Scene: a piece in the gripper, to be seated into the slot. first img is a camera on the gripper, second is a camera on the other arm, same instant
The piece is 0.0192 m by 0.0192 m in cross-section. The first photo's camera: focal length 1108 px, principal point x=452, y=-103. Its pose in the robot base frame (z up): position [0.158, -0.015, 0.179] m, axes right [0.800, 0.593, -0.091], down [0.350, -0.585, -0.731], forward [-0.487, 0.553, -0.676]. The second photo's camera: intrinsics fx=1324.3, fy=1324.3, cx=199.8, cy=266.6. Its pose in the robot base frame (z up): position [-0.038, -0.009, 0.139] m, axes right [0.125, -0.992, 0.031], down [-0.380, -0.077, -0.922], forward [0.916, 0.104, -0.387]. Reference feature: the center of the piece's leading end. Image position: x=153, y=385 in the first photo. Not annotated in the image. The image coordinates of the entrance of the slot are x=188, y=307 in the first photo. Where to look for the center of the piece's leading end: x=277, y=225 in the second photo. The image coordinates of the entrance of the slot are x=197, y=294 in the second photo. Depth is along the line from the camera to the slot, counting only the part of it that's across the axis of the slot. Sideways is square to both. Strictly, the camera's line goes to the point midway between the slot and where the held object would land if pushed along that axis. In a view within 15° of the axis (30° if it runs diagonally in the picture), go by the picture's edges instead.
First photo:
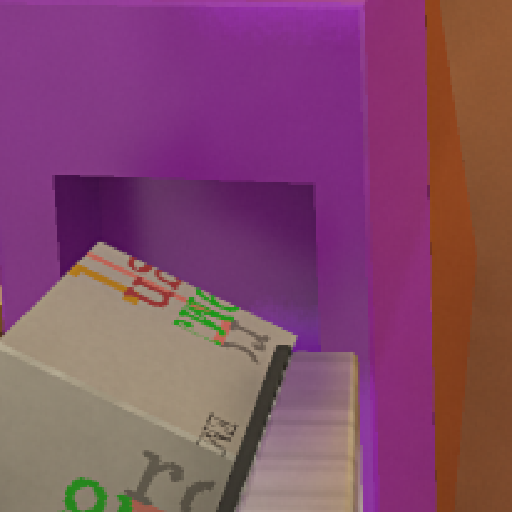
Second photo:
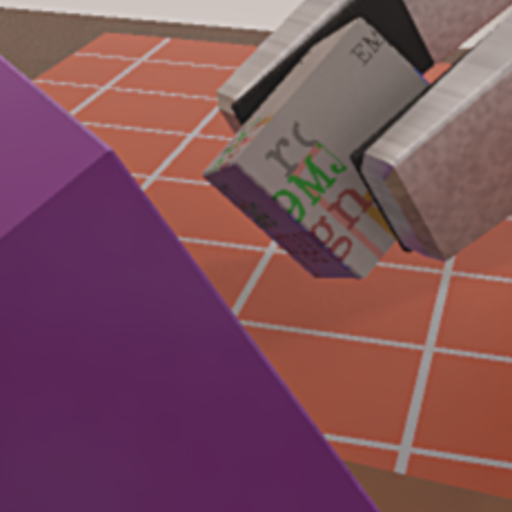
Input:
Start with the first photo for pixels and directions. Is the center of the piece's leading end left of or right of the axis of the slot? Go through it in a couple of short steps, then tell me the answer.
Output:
Leading end at x=153, y=385, slot at x=188, y=307
Gap along the axis ≈ 12.4 mm
Pushed straight in, it lands at x=202, y=314
Its miss has a component of 15.8 px right
Scale that way ≈ 10.11 px/mm
Offset = 15.8 / 10.11 = 1.6 mm
Final answer: Right
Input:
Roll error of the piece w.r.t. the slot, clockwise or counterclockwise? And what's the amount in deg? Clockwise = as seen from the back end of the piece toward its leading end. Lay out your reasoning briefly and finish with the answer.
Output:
Across its leading end, its midline runs from x=54, y=338 to x=251, y=432
Matched to the slot, that would run from x=44, y=385 to x=262, y=385
So it's rolled about 26° clockwise
Final answer: Clockwise, 26°
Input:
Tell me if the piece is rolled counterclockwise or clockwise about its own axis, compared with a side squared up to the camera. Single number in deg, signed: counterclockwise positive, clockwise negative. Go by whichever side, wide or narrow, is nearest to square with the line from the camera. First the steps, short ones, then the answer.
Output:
Across its leading end, its midline runs from x=54, y=338 to x=251, y=432
Square to the camera, that would run from x=60, y=327 to x=245, y=444
So it's rolled about 7° counterclockwise
Final answer: 7
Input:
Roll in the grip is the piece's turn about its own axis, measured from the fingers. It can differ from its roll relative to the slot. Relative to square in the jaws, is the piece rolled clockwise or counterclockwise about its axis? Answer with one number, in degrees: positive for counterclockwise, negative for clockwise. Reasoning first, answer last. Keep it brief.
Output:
Across its leading end, its midline runs from x=54, y=338 to x=251, y=432
Square in the fingers, that would run from x=44, y=385 to x=262, y=385
So it's rolled about 26° clockwise
Final answer: -26
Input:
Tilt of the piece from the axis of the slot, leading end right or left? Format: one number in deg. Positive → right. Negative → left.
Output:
-1
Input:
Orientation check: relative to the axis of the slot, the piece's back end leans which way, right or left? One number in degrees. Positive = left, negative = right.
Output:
-1
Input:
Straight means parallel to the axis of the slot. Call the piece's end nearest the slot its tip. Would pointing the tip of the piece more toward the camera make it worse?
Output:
No
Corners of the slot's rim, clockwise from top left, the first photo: x=53, y=174, x=314, y=183, x=323, y=440, x=70, y=423
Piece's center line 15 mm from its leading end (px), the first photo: x=95, y=477
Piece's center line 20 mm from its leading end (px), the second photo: x=386, y=97
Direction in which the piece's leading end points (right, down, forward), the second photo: [-0.65, 0.75, -0.12]
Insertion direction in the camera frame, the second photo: [-0.77, 0.64, -0.09]
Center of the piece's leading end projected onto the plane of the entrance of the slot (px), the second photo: x=194, y=293
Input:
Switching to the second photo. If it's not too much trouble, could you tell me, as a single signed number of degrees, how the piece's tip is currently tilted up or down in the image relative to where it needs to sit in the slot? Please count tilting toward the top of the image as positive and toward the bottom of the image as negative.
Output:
-9°
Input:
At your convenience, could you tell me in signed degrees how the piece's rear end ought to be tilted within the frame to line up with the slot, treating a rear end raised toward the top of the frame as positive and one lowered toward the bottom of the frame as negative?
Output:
-9°
